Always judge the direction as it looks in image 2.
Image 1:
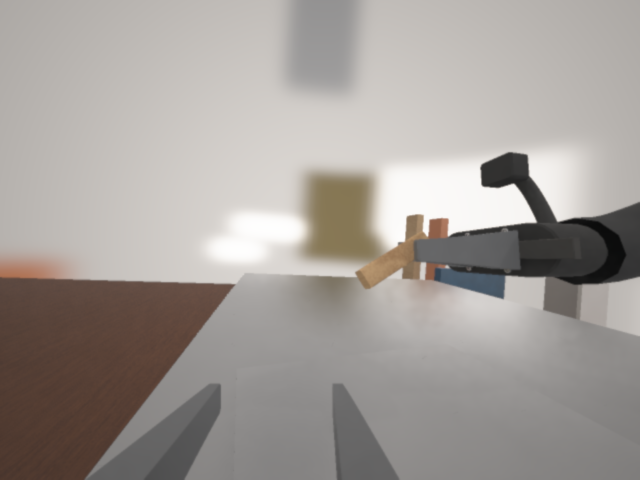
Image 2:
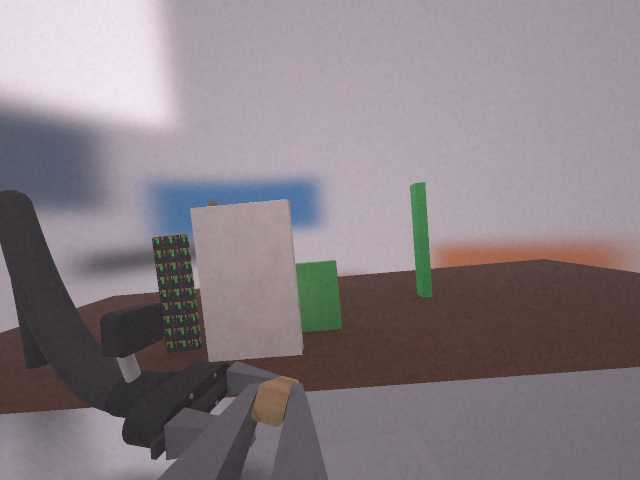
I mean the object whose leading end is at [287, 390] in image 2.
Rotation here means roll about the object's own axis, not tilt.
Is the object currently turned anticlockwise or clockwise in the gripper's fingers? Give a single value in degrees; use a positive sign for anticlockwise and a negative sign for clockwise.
-12
